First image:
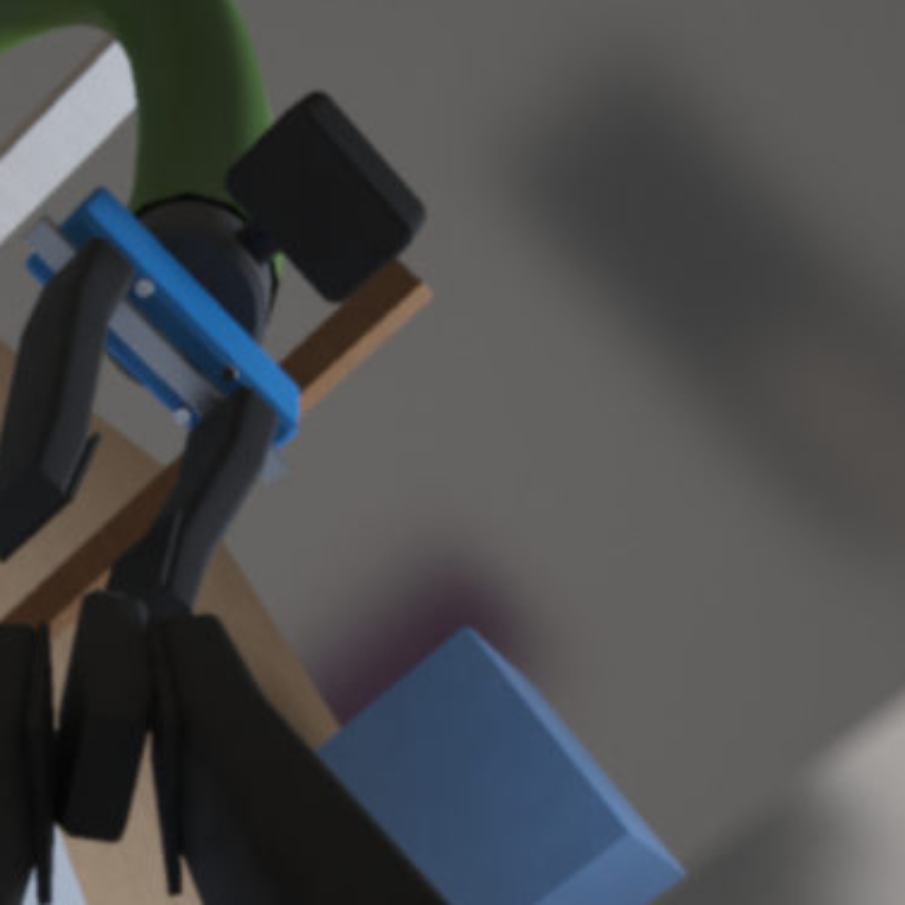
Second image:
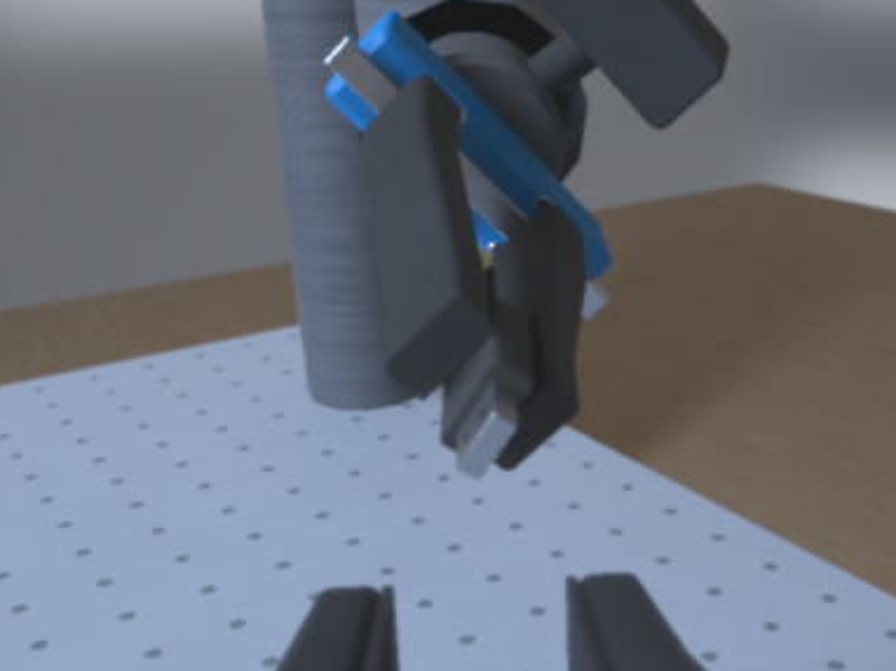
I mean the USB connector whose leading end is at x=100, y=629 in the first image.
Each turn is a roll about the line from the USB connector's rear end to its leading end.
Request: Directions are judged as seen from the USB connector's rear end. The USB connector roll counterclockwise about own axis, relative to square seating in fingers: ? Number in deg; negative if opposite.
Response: -14
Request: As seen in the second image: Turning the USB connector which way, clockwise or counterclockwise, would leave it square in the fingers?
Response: Clockwise
